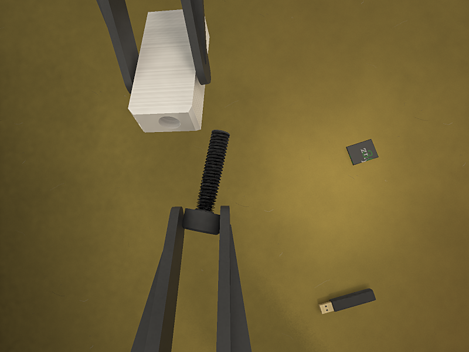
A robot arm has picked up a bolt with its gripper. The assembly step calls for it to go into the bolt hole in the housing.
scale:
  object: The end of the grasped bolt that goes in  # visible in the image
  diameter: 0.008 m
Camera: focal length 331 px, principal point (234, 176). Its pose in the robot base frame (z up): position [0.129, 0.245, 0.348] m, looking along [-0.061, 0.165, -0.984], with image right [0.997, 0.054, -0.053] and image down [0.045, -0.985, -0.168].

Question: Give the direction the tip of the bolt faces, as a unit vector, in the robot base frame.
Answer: [0.14, 0.99, 0.00]

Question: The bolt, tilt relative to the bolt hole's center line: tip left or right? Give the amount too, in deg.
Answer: right, 6.6°

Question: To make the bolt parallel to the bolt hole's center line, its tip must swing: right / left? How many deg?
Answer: left, 6.6°

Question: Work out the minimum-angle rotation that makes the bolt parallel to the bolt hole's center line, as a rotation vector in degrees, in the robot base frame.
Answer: [-15, 2, 10]

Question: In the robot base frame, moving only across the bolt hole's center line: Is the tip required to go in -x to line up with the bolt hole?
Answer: yes

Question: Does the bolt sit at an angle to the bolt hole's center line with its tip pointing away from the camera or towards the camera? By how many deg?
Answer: towards, 16.9°

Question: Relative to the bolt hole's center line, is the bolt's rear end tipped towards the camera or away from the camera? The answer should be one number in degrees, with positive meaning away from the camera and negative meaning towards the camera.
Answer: 16.9

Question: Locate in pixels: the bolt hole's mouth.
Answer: (169, 122)

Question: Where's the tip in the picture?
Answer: (220, 132)

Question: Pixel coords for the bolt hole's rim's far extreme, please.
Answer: (169, 128)

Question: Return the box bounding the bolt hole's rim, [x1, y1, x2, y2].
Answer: [158, 116, 180, 128]

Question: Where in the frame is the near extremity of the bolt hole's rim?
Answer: (169, 116)

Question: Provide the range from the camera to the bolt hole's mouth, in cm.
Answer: 14.2 cm

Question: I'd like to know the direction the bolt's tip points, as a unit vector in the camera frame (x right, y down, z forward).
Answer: [0.19, -0.97, 0.15]

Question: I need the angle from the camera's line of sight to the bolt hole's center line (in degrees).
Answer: 57.3°

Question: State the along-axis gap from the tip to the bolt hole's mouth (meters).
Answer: 0.0036 m

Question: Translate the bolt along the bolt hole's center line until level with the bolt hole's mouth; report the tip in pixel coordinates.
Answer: (221, 125)

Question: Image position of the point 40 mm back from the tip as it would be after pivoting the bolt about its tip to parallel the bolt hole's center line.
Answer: (215, 227)
